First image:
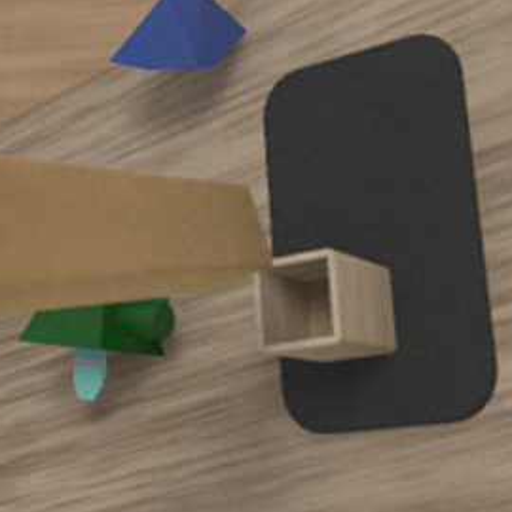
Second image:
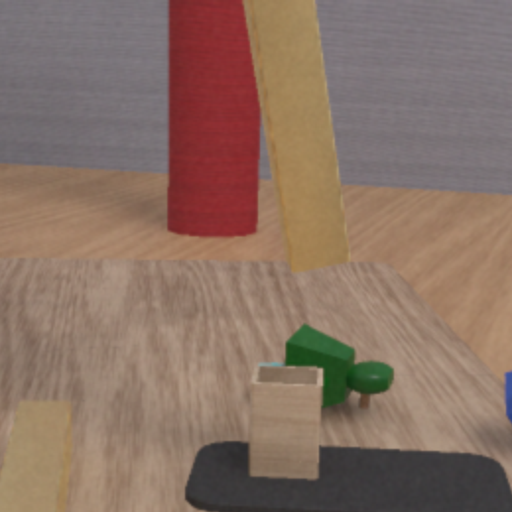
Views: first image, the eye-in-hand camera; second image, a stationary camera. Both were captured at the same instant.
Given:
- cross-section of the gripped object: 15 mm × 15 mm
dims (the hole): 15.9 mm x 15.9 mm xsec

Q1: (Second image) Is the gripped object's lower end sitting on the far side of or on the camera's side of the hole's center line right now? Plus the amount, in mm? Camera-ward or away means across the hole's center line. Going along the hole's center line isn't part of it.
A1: Camera's side, 5 mm

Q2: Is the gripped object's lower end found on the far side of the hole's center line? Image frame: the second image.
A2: No

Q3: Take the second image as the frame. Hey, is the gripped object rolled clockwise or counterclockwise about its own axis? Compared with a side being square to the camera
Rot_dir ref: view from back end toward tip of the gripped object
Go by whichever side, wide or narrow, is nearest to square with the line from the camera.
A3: Counterclockwise

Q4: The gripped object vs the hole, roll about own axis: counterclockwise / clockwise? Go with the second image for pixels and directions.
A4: Counterclockwise

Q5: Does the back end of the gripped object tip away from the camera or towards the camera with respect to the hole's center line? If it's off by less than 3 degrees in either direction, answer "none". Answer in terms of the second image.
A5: Towards

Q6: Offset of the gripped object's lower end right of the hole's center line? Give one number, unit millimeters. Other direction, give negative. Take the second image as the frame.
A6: 6

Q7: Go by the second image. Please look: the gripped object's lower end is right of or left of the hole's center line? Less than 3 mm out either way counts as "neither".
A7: Right

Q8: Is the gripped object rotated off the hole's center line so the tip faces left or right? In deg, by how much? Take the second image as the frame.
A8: Right, 11 degrees

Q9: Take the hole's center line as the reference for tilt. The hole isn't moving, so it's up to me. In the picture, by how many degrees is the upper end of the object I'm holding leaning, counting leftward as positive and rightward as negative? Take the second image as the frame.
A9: 11°
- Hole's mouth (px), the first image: [295, 301]
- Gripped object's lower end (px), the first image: [223, 239]
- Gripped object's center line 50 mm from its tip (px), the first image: [62, 238]
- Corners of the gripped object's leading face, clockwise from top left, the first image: [173, 213], [247, 183], [275, 266], [199, 294]
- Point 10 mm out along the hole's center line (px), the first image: [269, 295]
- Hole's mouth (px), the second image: [287, 375]
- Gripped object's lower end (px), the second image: [317, 259]
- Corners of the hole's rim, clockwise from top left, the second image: [259, 366], [318, 369], [317, 385], [256, 382]
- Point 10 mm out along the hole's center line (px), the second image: [289, 338]
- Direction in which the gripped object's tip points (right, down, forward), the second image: [0.18, 0.88, 0.45]
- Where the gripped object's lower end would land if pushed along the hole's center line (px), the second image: [311, 381]
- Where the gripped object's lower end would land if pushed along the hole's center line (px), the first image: [313, 266]

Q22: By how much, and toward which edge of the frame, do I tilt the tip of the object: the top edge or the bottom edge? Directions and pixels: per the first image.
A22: 7° toward the bottom edge
